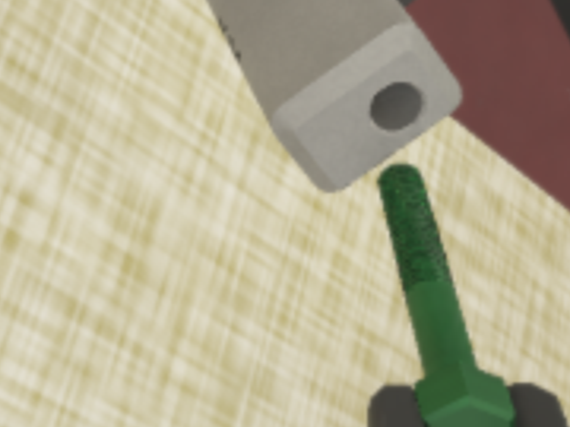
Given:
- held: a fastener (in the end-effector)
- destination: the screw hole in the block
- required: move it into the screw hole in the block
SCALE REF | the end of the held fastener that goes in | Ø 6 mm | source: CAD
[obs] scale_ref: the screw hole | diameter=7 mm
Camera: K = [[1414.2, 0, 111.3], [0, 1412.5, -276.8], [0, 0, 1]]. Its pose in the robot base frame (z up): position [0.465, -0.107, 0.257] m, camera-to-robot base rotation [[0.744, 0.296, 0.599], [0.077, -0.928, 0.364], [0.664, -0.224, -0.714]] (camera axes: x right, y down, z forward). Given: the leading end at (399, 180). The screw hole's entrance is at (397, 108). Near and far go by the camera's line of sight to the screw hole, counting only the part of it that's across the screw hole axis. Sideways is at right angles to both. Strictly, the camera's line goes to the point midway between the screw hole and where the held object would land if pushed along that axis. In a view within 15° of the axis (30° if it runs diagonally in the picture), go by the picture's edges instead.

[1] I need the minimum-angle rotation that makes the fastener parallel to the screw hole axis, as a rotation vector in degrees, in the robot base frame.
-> [-8, 8, 3]
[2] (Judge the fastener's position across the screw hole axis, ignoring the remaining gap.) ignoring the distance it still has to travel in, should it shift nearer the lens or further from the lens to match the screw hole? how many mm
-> nearer the lens, 9 mm
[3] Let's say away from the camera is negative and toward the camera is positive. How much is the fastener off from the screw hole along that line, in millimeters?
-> -9 mm
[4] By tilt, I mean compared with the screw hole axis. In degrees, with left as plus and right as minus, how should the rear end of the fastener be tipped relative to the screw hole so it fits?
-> -11°
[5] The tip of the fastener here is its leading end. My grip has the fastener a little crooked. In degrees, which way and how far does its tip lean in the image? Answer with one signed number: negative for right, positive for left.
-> -11°
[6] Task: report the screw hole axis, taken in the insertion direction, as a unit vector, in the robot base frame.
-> [0.34, 0.60, -0.72]
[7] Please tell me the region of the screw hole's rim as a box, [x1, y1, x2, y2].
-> [371, 84, 423, 132]
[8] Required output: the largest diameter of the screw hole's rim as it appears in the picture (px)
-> 55 px
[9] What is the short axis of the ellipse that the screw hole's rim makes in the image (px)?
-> 45 px
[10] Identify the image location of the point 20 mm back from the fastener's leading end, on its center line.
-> (430, 294)
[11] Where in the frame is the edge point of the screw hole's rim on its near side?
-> (385, 89)
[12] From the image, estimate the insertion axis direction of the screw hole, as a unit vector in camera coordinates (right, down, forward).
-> [-0.18, -0.29, 0.94]
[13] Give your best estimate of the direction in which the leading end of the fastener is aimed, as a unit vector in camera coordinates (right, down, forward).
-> [0.02, -0.35, 0.94]
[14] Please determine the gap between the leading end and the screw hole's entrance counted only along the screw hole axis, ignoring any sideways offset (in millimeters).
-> 1 mm
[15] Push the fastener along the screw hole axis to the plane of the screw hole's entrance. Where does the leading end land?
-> (396, 174)
